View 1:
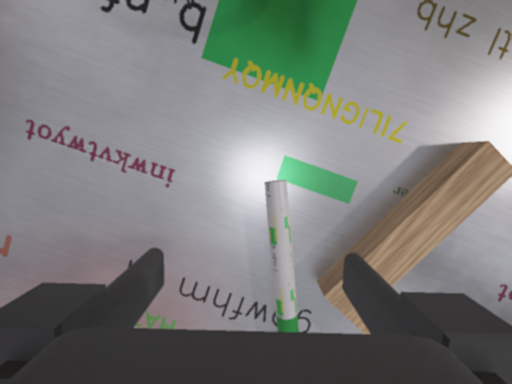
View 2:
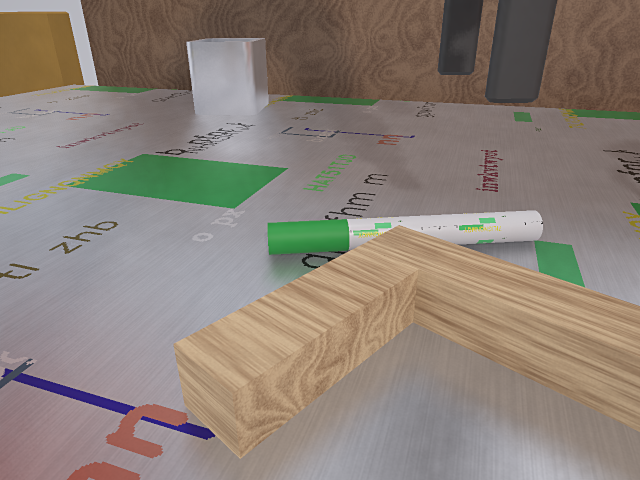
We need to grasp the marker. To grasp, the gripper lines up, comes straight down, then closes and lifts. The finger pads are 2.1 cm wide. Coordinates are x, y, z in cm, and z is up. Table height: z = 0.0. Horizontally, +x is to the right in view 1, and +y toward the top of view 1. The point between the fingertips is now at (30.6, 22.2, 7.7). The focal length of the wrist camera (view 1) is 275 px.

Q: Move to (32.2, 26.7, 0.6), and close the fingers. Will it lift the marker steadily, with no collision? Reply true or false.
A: false
